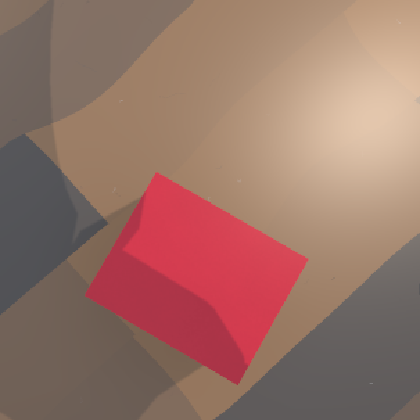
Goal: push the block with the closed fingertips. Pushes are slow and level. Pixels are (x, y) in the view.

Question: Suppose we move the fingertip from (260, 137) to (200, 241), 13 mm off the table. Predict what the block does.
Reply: It slides along with almost no turn.
